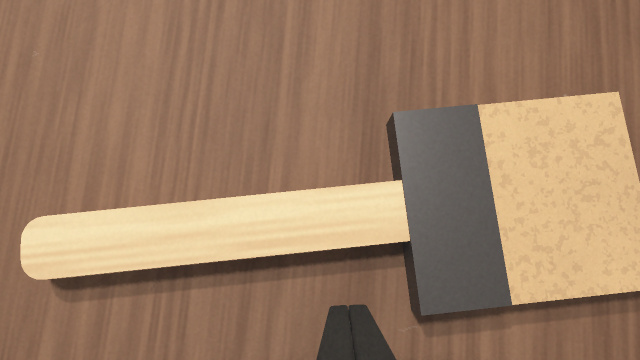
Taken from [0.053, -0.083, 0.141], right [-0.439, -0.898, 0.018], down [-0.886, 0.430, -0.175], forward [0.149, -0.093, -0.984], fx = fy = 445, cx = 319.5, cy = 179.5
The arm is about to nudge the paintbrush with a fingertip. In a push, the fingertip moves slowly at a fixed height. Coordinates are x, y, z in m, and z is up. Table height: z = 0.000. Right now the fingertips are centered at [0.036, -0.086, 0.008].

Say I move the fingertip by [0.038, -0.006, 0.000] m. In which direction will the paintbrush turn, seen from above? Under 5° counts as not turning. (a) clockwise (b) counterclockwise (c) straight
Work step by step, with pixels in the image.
The push goes from [347, 310] to [309, 185].
In the image, it goes mostly up.
The center of mass is at [411, 211].
The push's line passes left of the center of mass.
Pushing up, left of the center of mass, turns it clockwise.
Answer: a
